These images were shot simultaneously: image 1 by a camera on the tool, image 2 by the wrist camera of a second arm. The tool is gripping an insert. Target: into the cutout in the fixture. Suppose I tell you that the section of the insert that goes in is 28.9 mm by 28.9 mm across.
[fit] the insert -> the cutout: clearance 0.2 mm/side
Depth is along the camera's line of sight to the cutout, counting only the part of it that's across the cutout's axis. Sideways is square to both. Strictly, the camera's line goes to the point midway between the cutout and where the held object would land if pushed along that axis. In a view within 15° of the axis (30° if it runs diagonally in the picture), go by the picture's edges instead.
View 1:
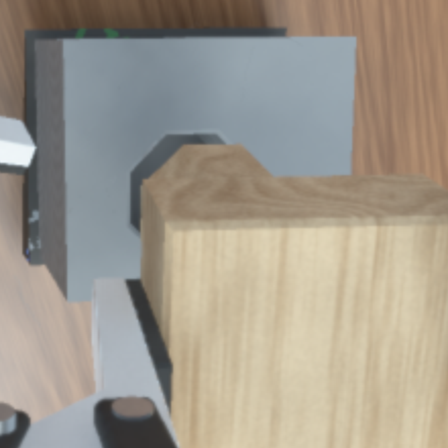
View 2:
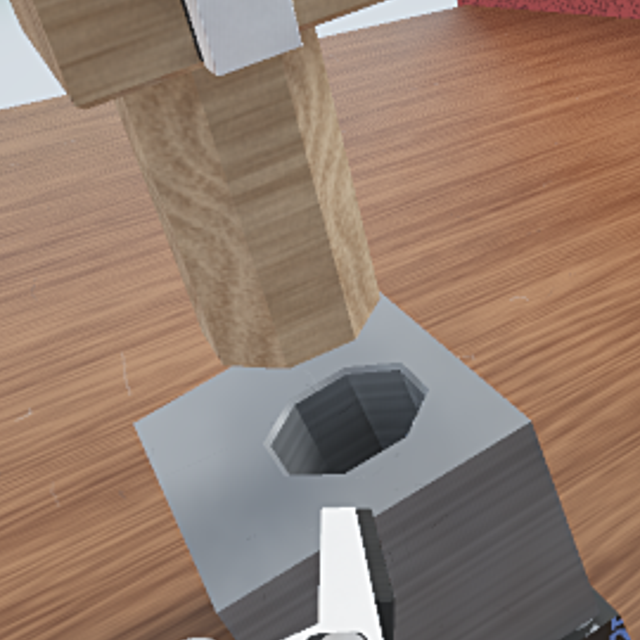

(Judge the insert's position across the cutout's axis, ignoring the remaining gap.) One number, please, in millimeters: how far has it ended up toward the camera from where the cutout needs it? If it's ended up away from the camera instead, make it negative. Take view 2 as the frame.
+3.7 mm

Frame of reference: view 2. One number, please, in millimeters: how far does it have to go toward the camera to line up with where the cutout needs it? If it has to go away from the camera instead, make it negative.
-3.7 mm

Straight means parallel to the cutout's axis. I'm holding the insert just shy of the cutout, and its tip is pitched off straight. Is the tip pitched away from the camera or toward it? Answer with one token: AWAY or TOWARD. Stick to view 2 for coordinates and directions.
AWAY
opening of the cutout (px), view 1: (191, 196)
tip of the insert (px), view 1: (209, 211)
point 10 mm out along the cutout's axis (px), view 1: (204, 203)
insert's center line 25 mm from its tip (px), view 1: (237, 252)
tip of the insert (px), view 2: (290, 316)
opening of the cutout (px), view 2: (344, 416)
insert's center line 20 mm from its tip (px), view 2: (258, 211)
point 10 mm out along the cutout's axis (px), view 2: (324, 376)
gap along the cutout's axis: 25.7 mm
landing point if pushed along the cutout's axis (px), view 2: (347, 427)
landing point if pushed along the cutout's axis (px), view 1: (176, 193)

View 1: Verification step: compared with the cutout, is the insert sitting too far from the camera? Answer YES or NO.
NO

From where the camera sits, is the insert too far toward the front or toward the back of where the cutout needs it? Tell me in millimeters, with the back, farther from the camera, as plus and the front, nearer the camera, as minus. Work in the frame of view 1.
-3.6 mm
